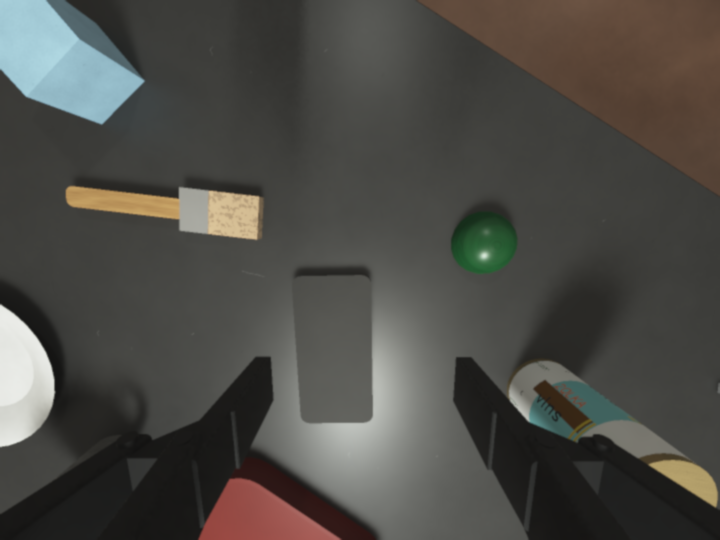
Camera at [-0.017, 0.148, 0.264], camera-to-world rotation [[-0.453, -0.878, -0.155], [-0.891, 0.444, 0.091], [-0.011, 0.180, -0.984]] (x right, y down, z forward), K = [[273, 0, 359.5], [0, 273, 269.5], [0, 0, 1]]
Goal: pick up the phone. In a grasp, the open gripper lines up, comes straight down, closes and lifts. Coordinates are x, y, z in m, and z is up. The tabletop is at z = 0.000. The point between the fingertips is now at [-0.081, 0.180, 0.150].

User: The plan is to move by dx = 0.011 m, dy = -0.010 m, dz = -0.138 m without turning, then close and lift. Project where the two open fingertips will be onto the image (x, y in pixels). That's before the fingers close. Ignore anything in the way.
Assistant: [323, 281] and [411, 281]

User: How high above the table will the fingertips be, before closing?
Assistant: 0.012 m

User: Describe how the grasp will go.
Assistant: The fingers miss it, and close on air.
